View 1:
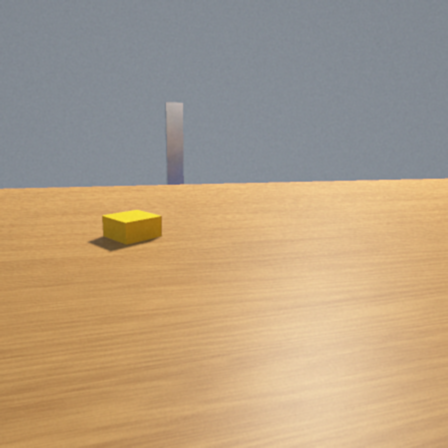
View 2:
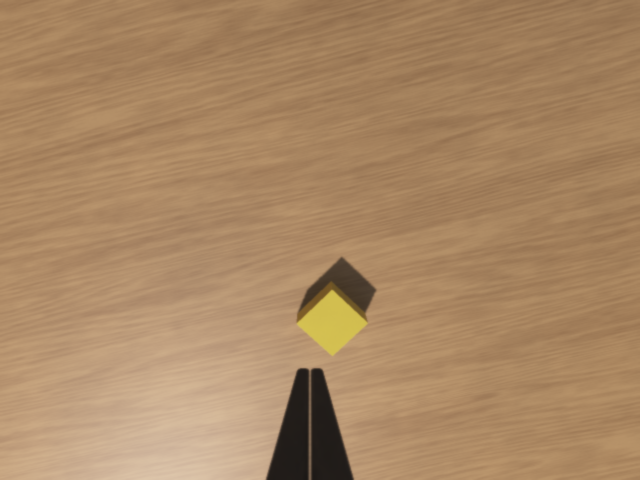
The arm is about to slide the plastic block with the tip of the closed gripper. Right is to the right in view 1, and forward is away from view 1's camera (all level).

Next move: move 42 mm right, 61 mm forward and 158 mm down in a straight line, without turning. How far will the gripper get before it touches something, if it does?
About 168 mm
